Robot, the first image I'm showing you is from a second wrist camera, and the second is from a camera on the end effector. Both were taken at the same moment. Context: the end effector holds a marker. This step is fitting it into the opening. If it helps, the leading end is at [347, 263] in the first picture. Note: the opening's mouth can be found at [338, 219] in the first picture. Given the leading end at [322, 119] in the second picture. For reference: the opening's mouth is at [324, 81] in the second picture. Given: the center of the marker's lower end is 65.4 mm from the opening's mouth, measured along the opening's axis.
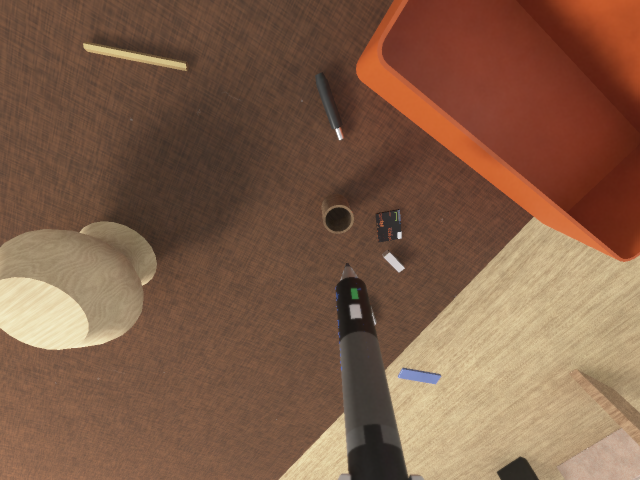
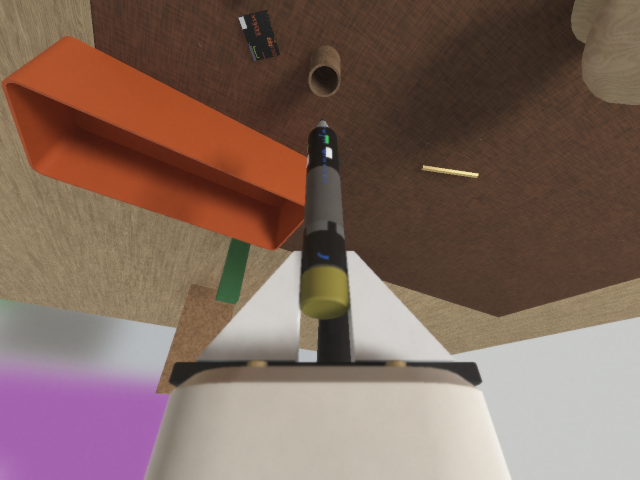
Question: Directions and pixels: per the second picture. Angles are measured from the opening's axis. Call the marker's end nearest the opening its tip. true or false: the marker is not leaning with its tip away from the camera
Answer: false

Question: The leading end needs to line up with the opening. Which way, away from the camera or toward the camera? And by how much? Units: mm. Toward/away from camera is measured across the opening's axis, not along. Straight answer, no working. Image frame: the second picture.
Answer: 6.0 mm away

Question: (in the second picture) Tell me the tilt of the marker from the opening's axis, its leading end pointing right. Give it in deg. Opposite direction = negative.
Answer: -2

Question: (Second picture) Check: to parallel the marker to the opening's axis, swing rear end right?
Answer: No
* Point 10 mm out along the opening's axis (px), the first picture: [339, 224]
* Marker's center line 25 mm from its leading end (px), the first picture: [350, 288]
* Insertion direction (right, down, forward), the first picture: [-0.03, -0.43, 0.90]
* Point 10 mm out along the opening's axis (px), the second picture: [324, 87]
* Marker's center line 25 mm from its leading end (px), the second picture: [322, 139]
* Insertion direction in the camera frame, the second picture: [0.03, -0.82, 0.57]
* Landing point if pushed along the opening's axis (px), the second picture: [324, 73]
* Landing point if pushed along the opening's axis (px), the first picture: [338, 226]
